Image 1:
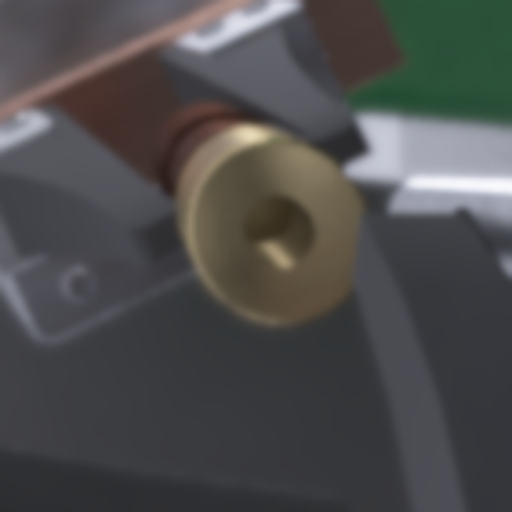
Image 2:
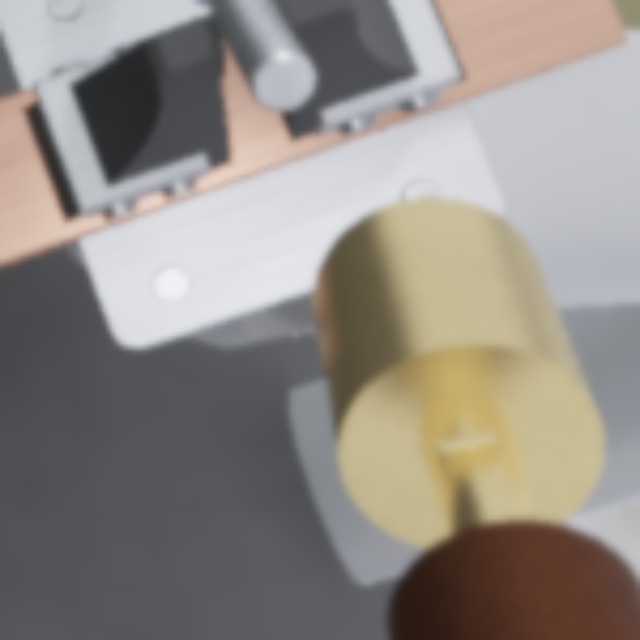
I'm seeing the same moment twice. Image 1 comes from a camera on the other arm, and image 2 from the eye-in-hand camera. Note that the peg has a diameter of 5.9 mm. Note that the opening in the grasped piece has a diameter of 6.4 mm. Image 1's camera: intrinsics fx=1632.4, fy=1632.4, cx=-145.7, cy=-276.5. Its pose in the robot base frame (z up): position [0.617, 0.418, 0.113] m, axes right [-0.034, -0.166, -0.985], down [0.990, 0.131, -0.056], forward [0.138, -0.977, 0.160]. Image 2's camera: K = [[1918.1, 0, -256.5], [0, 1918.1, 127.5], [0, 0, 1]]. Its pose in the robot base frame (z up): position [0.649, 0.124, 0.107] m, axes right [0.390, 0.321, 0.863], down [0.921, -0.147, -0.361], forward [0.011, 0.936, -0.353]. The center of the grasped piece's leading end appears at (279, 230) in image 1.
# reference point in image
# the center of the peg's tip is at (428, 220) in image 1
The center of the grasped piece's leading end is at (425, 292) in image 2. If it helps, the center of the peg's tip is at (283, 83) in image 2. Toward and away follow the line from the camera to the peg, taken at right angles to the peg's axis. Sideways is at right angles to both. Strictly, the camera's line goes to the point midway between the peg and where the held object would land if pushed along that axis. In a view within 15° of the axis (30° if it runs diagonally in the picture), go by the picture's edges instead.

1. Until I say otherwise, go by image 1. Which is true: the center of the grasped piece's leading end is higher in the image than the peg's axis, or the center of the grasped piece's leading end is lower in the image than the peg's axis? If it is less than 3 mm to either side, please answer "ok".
ok
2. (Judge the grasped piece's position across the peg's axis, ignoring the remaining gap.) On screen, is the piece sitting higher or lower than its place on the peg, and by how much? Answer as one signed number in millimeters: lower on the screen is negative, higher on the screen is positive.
-1.9 mm
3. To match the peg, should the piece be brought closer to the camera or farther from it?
Farther
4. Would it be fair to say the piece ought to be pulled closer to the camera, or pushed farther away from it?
pushed
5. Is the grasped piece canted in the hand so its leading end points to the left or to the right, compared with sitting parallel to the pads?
left
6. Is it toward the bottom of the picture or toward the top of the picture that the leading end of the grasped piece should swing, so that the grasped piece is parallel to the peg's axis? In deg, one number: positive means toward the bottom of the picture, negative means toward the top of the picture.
-5
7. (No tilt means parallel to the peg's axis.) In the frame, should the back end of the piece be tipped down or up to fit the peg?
down
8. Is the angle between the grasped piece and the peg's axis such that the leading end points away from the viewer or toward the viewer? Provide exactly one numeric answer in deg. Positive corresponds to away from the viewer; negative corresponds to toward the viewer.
-8
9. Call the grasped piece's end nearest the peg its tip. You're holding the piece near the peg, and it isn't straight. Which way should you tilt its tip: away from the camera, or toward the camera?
away
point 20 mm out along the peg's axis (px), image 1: (346, 214)
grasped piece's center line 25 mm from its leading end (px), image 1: (252, 203)
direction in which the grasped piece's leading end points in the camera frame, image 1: [-0.14, -0.19, -0.97]
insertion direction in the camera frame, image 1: [0.00, -0.27, -0.96]
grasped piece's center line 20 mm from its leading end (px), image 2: (468, 446)
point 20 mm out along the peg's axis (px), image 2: (341, 189)
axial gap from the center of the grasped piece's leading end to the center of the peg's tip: 34.6 mm
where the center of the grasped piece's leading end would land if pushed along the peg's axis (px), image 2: (310, 91)
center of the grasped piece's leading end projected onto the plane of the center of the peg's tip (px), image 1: (401, 246)
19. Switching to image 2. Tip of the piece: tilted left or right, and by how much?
Right by 7°
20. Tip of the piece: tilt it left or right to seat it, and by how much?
Left by 7°
